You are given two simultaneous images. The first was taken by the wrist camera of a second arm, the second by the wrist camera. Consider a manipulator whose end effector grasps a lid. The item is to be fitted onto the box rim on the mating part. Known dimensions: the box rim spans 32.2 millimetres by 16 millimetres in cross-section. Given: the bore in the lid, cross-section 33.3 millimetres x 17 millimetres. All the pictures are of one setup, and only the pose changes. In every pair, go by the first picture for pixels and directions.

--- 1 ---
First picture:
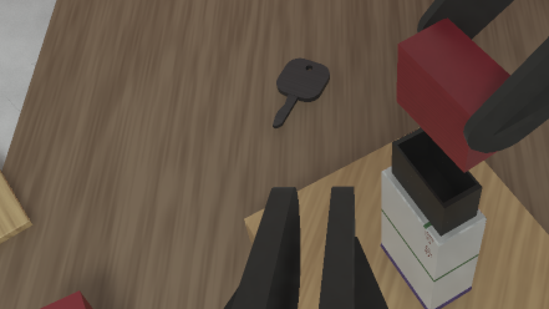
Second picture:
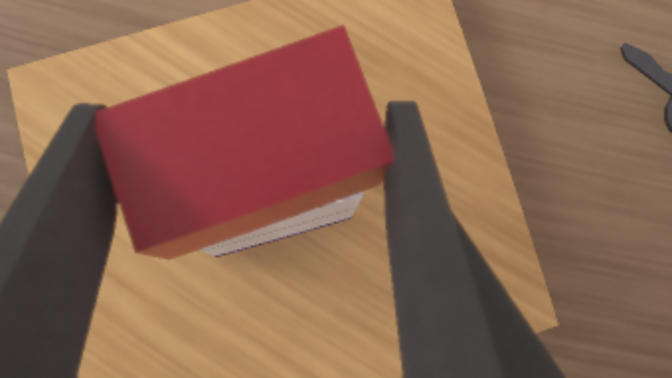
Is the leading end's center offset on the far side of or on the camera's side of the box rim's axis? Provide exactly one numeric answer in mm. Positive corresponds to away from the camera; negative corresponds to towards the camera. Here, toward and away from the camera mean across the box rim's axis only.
3.3

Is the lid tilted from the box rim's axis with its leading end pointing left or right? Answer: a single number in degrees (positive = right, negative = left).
0

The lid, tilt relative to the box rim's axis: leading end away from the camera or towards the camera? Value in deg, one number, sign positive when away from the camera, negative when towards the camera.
0

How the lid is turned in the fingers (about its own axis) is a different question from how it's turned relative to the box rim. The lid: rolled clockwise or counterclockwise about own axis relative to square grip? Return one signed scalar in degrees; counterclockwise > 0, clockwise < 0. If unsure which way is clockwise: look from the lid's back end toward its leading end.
19

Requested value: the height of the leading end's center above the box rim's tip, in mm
20.8 mm

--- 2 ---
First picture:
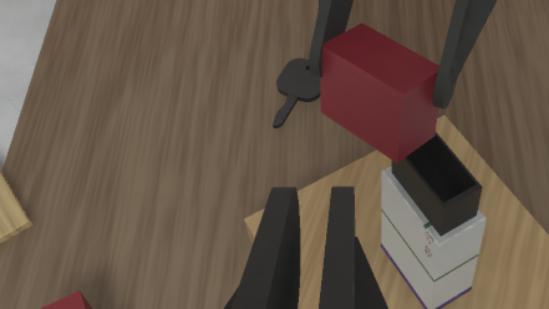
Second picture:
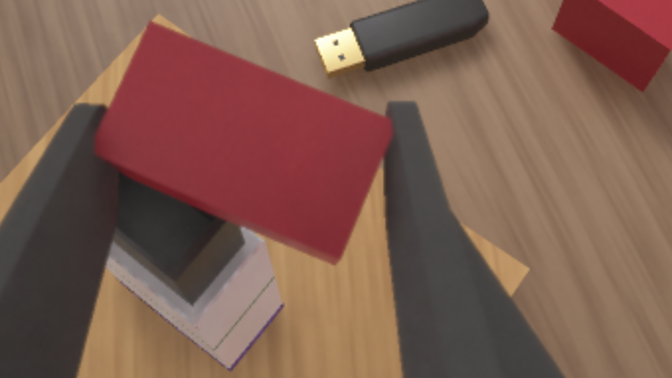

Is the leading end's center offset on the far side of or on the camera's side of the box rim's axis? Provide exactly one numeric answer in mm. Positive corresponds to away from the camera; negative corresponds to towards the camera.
6.3

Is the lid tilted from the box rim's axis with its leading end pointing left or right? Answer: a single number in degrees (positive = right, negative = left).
-2

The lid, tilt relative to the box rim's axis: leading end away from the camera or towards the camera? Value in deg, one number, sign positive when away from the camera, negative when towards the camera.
-13

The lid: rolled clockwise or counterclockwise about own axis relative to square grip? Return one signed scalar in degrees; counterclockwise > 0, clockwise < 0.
-23

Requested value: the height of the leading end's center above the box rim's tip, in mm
12.8 mm

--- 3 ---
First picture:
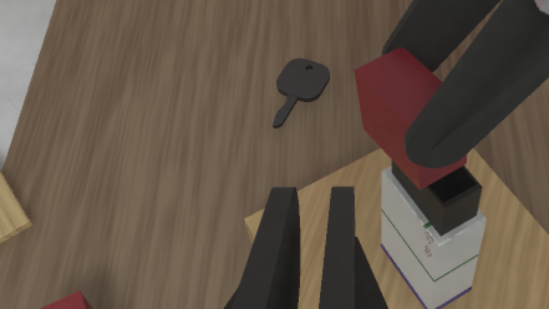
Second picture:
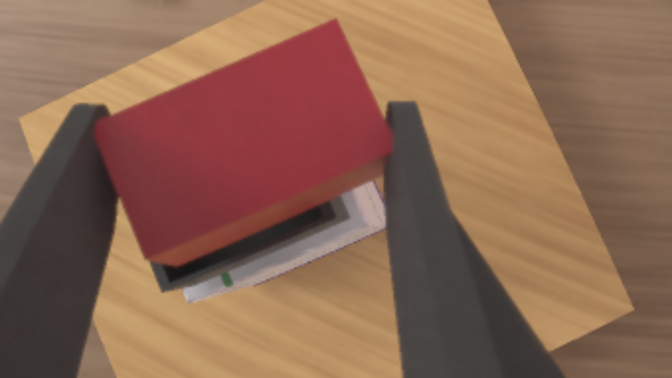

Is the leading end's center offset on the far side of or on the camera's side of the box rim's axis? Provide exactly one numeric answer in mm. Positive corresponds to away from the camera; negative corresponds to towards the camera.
3.5

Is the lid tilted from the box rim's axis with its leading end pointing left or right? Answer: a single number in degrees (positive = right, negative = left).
6

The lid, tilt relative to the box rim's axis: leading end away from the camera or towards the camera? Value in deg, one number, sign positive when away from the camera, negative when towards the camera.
-8

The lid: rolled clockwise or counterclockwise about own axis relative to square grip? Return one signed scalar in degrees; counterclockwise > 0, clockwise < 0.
24

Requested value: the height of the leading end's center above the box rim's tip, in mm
4.7 mm

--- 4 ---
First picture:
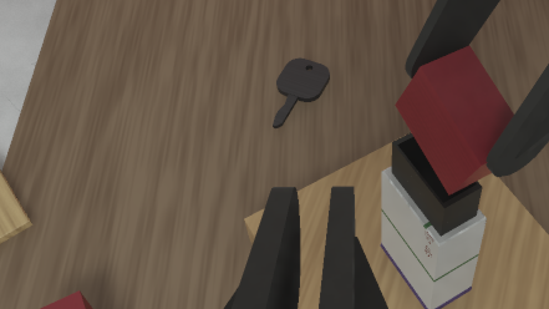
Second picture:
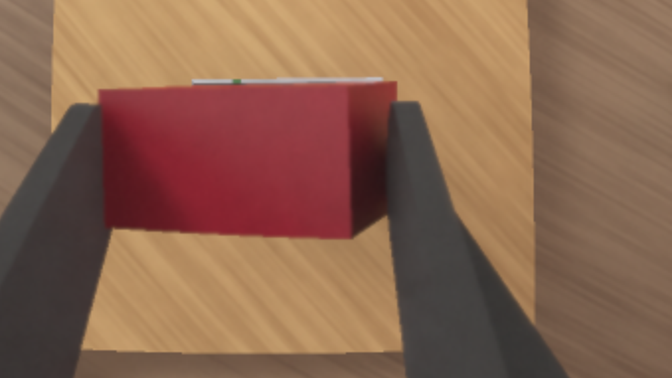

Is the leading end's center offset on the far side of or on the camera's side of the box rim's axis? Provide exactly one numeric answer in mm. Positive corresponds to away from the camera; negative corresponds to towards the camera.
2.6

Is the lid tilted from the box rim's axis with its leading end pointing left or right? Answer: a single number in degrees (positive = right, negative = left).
-16

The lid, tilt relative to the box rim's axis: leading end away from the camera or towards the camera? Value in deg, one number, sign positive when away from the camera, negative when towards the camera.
11

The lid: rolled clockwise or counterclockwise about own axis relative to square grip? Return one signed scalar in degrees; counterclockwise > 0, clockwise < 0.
1

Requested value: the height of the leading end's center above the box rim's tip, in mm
12.2 mm

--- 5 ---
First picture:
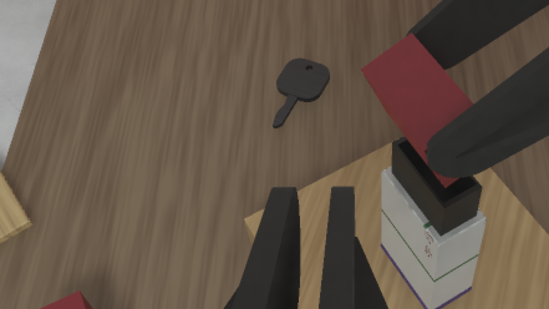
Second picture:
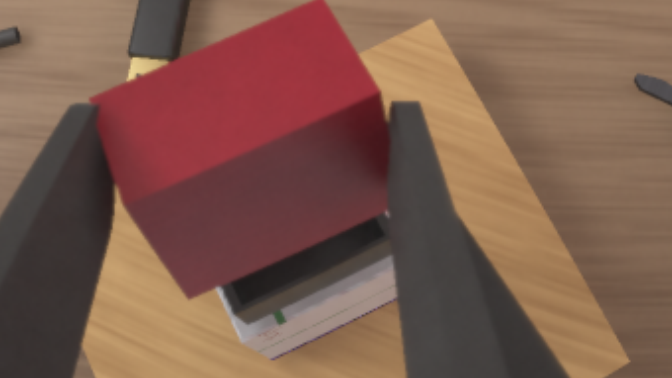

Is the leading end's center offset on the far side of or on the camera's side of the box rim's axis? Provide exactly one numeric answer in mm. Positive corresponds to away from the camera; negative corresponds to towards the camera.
-2.1

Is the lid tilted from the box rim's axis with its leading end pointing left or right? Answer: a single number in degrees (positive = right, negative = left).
15

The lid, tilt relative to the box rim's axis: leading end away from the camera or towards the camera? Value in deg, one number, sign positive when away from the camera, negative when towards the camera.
12

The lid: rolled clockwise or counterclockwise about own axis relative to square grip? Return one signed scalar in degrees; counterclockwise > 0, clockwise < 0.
22

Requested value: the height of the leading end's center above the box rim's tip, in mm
22.2 mm

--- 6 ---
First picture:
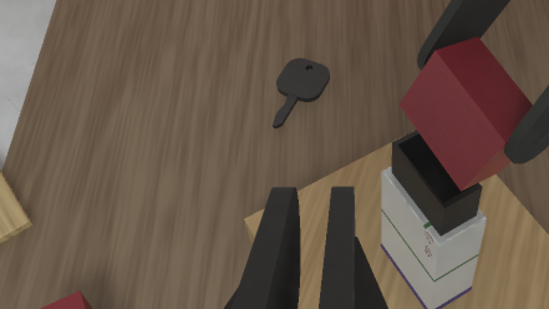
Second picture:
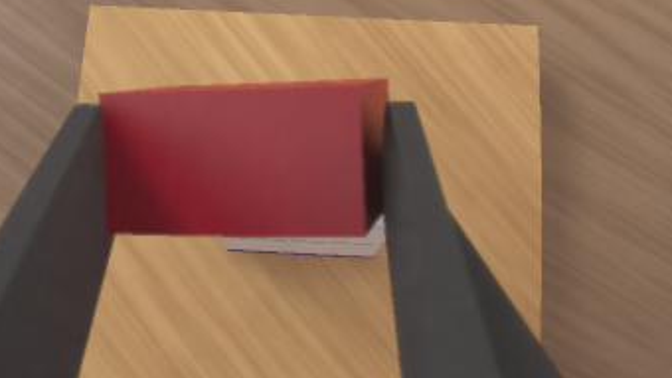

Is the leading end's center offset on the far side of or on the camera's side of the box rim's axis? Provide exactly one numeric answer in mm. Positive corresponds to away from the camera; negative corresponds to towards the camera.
-0.7

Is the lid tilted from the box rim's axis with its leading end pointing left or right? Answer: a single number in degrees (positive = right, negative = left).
-22

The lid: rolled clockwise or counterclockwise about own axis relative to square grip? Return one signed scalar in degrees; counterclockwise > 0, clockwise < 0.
2

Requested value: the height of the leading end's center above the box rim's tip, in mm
17.1 mm
